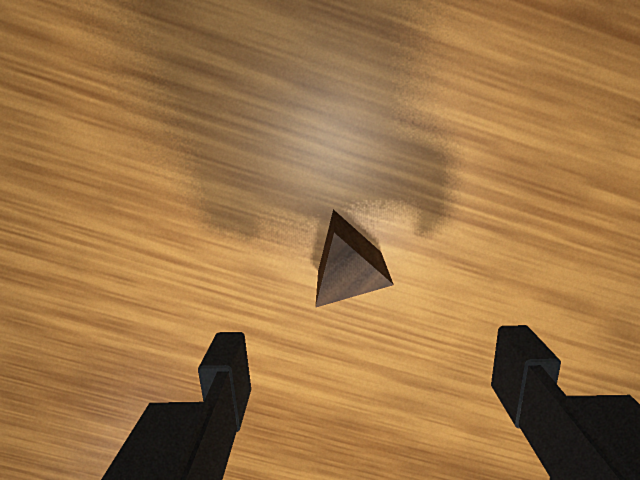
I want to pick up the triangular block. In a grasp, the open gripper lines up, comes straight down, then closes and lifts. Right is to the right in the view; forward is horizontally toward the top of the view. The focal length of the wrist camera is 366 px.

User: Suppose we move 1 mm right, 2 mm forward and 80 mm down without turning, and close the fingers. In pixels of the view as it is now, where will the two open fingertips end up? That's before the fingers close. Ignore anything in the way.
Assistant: (282, 259) and (429, 255)

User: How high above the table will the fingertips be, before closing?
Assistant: 23 mm

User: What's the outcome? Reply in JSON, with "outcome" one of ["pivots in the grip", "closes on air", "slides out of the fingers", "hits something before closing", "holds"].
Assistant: {"outcome": "holds"}

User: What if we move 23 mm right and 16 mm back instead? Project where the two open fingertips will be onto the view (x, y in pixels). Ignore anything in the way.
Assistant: (323, 405) and (560, 401)

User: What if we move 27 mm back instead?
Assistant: (253, 430) and (481, 427)

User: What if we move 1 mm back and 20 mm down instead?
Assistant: (260, 328) and (469, 324)

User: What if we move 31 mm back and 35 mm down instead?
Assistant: (270, 371) and (447, 368)

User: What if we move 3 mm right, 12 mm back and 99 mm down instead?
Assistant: (290, 271) and (421, 267)
